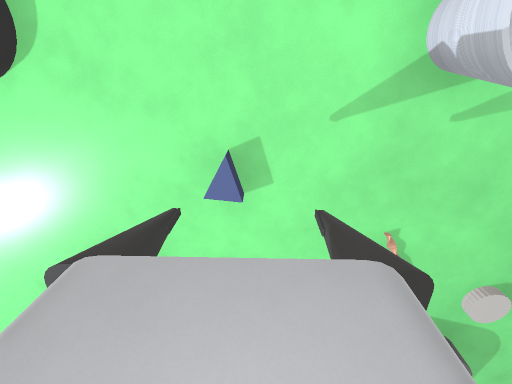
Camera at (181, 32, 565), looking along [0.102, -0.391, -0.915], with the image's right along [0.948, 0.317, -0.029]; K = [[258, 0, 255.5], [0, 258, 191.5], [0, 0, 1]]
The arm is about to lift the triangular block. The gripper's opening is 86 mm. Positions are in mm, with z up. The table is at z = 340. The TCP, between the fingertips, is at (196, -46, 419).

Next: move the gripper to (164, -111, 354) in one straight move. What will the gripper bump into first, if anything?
Nothing
